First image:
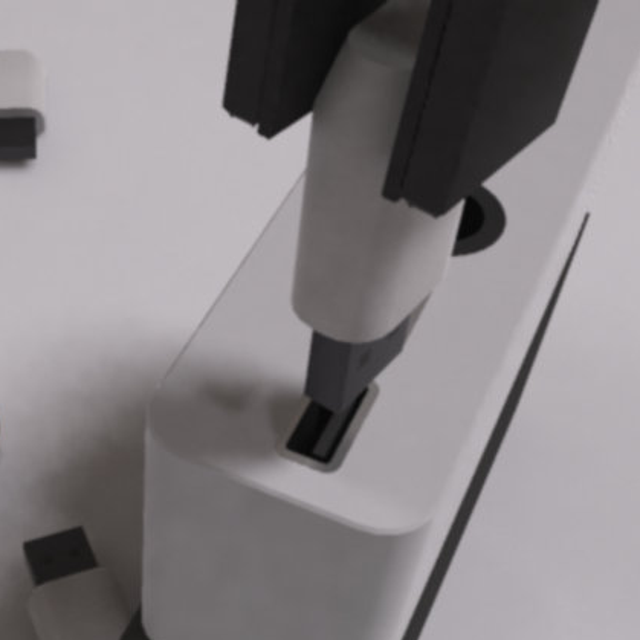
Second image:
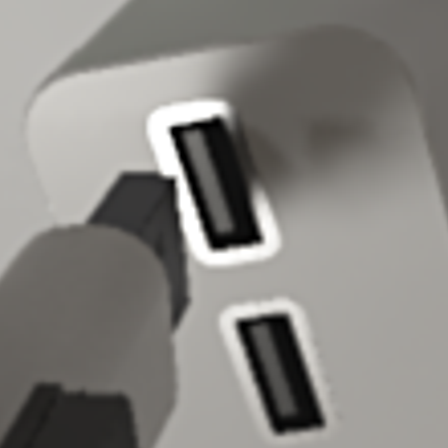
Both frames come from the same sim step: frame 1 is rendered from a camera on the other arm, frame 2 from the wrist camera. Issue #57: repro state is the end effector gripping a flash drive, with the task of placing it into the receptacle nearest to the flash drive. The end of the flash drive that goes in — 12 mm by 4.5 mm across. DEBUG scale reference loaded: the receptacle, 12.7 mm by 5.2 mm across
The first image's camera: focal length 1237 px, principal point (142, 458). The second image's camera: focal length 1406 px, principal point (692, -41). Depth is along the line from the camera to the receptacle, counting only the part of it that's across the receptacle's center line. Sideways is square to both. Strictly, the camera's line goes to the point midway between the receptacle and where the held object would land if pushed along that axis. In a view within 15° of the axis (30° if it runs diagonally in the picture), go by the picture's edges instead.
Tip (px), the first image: (353, 372)
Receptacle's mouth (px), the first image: (327, 417)
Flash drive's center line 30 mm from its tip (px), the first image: (397, 128)
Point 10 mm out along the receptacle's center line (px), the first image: (340, 354)
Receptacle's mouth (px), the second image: (216, 185)
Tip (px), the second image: (157, 238)
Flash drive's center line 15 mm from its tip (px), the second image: (84, 355)
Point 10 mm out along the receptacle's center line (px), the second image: (175, 249)
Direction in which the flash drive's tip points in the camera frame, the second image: [-0.03, -0.35, 0.94]
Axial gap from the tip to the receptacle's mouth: 8.5 mm
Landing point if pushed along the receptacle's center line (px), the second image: (193, 184)
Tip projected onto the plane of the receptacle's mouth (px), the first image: (342, 426)
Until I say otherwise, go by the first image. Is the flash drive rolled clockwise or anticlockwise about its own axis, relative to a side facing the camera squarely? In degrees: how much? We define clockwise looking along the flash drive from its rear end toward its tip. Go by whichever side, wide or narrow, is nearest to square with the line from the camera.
Clockwise, 27°
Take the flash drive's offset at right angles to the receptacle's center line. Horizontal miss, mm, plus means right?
1.7 mm
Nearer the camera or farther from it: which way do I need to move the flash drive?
Farther from it.
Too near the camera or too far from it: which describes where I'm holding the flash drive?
Too near the camera.
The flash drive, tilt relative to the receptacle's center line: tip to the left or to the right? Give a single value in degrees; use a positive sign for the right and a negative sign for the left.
1
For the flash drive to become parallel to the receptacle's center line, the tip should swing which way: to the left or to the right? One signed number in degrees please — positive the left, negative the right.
1
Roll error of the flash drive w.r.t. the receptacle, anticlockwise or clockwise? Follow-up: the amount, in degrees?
Clockwise, 13°
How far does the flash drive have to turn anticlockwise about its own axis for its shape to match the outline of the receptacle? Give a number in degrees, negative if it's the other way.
13
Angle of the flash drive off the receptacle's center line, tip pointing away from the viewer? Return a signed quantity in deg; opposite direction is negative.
-1
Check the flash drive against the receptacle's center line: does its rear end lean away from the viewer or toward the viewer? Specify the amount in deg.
Away, 1°
